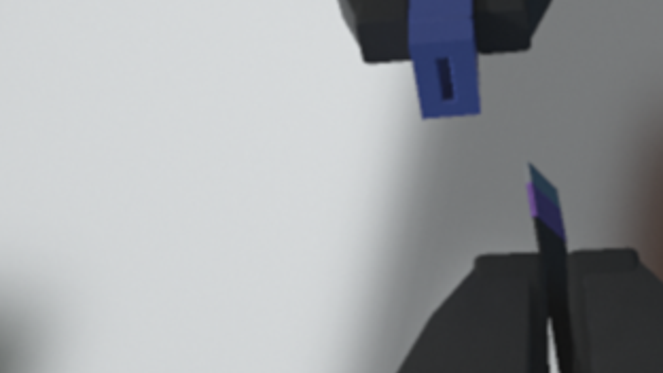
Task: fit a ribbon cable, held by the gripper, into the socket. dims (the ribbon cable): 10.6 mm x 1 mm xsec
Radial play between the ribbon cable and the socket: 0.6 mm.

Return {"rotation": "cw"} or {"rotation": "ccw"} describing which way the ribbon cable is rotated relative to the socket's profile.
{"rotation": "ccw"}

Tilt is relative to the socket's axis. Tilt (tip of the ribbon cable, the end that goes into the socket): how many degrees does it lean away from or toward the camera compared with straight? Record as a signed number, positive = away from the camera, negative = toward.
-2°

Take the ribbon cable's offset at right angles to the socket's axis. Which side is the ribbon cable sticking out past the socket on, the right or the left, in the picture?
right

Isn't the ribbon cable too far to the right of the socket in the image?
Yes

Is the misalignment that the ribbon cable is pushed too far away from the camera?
No

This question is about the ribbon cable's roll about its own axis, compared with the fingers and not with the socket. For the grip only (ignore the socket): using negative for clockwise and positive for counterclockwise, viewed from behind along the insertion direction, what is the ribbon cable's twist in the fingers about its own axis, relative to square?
26°

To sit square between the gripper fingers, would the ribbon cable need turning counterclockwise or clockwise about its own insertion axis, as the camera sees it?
Clockwise

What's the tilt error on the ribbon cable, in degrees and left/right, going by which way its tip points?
4° left

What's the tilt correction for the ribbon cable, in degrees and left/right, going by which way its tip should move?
4° right
